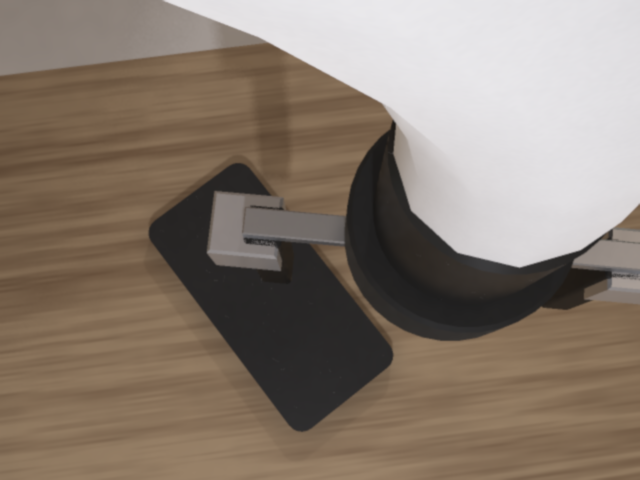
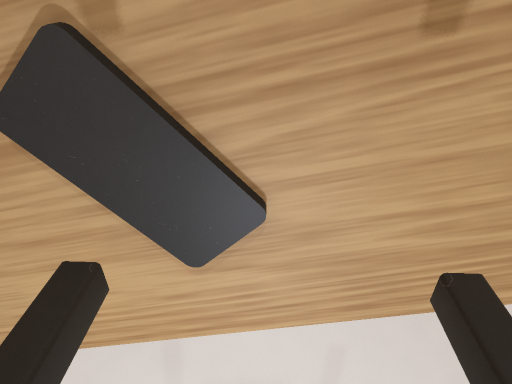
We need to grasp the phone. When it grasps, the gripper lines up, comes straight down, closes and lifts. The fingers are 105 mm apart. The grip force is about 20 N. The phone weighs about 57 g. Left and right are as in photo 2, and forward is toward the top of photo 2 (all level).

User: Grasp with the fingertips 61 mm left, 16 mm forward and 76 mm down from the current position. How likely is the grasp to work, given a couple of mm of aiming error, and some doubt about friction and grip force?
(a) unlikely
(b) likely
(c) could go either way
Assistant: a
